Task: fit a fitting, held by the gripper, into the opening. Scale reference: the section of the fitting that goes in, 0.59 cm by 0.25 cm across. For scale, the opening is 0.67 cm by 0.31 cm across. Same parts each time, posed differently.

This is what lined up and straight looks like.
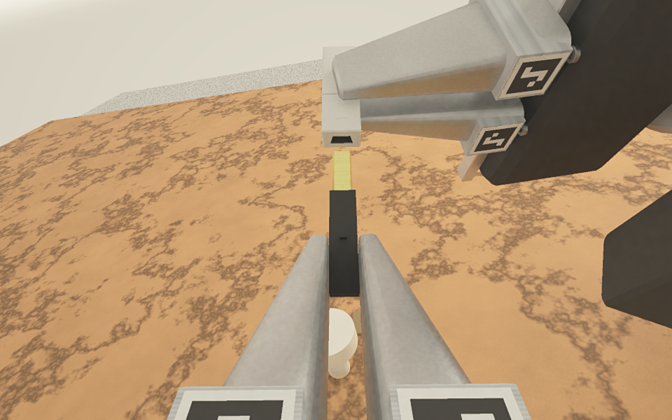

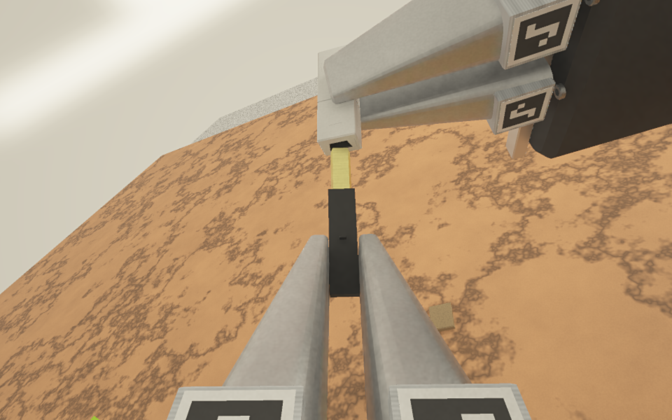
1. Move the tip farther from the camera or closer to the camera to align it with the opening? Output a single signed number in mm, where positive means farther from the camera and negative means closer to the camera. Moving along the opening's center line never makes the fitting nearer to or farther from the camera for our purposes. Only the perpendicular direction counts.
-0.2

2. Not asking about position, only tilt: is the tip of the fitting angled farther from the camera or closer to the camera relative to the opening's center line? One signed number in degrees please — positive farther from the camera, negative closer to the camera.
-1.8

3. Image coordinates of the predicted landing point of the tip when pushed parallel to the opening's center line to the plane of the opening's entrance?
(340, 146)

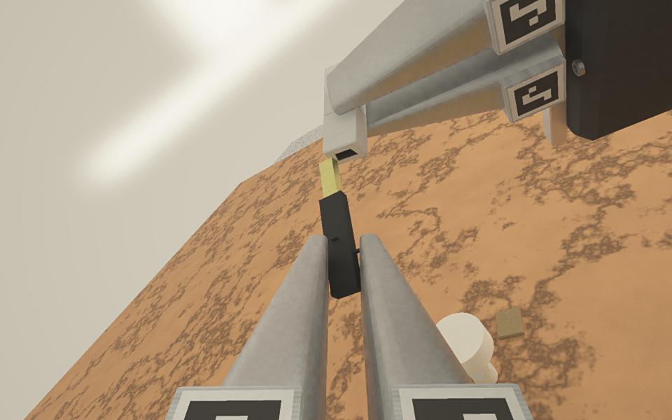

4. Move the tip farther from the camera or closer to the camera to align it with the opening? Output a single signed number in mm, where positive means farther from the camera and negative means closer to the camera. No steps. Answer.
-1.7

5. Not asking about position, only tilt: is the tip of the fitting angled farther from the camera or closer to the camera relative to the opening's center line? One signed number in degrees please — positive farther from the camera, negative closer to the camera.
5.9

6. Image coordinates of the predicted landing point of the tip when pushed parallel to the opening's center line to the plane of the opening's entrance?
(327, 157)

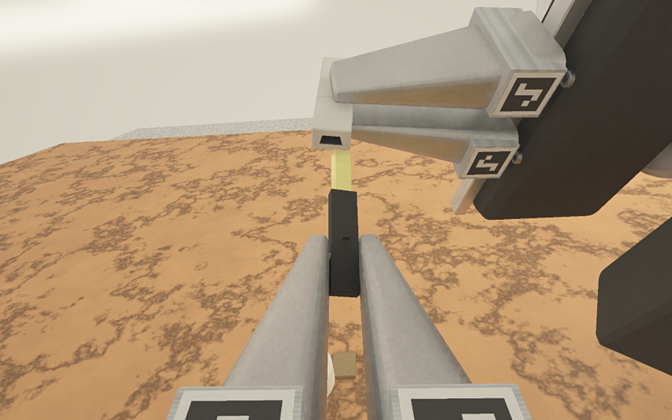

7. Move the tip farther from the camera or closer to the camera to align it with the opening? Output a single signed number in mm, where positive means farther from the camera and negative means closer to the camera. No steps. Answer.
-2.1

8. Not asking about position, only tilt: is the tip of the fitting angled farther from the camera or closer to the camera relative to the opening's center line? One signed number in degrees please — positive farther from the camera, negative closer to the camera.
-7.8

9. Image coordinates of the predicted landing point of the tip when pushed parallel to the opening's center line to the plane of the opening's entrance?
(342, 146)

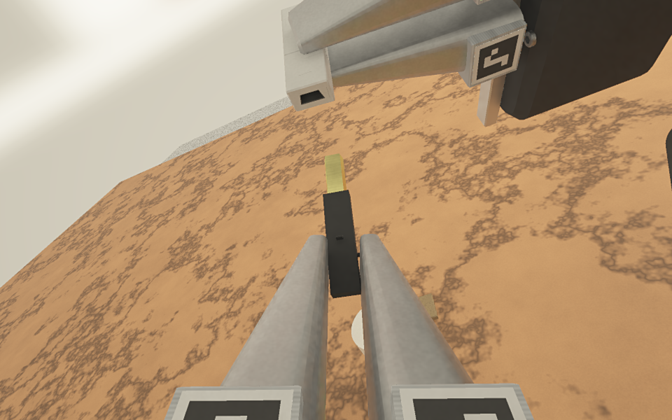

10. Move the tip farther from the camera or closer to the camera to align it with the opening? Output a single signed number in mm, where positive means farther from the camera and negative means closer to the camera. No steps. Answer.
-17.4

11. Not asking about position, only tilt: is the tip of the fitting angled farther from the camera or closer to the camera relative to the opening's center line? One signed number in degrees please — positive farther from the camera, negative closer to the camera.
0.9

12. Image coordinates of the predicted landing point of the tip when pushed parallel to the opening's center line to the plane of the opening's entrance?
(330, 135)

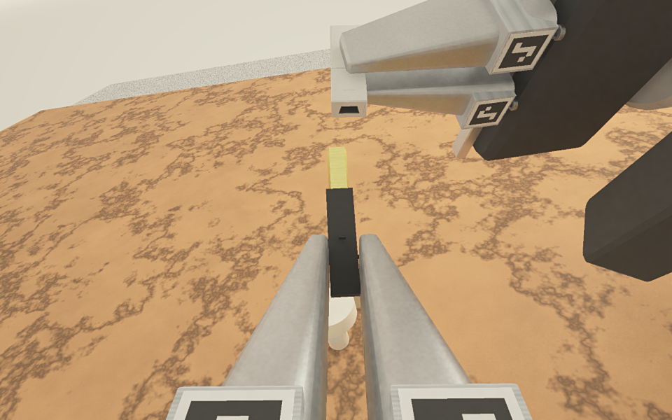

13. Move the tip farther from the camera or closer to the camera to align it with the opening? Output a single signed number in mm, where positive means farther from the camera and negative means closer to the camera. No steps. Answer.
6.8

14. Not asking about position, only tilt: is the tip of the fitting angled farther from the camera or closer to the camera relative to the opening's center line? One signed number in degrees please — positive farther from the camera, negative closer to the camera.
-3.0

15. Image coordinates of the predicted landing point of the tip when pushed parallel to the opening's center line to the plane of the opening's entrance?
(335, 96)

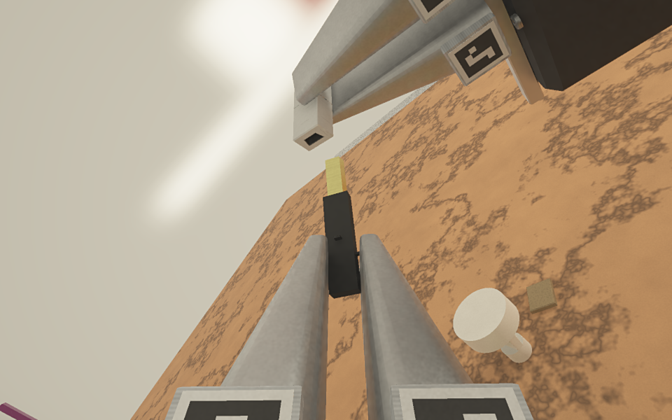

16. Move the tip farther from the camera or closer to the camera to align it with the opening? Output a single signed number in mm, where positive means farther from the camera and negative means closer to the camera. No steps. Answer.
6.5

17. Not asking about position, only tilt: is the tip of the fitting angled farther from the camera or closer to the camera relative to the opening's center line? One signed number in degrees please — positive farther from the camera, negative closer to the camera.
3.0

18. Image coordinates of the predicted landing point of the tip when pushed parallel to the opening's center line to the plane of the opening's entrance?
(331, 125)

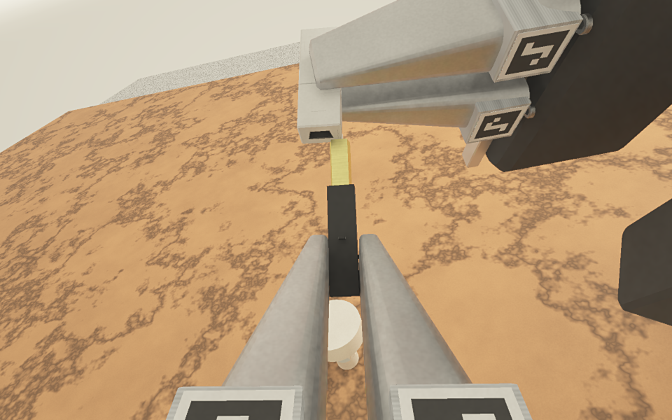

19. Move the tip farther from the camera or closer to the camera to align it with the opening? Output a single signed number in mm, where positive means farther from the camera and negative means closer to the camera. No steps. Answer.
-2.5

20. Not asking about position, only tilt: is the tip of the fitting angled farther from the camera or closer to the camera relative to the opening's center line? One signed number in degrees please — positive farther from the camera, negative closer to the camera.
-8.9

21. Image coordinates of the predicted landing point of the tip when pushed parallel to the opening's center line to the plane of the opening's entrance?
(339, 139)
